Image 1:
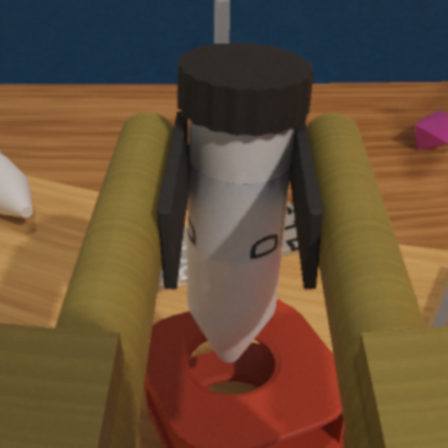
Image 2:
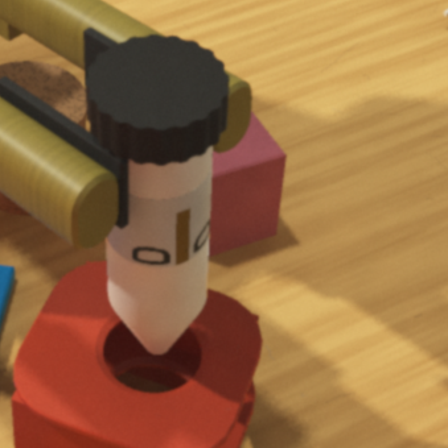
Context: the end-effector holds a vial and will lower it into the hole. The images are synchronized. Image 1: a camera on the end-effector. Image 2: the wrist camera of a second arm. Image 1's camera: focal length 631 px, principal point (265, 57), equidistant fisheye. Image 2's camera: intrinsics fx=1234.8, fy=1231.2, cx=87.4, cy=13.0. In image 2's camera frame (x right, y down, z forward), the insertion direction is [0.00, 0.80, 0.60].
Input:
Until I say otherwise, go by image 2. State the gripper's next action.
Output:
Move the vial 1 mm to the left. Then slide it straight in.
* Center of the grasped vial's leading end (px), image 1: (228, 355)
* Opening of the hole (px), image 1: (232, 360)
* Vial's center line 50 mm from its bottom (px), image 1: (238, 183)
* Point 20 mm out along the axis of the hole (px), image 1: (232, 301)
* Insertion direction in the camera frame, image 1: [-0.03, 0.94, 0.33]
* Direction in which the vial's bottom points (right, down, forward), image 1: [-0.07, 0.94, 0.33]
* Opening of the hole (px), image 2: (152, 348)
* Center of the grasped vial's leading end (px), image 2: (157, 344)
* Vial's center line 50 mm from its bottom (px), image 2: (157, 182)
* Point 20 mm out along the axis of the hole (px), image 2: (155, 287)
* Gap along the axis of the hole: 1 mm
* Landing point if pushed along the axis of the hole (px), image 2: (157, 348)
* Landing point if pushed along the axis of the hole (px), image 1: (228, 358)
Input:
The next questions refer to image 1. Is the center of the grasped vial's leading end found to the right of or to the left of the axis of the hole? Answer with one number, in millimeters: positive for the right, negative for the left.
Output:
-1
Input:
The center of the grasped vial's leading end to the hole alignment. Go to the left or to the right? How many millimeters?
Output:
Right, 1 mm
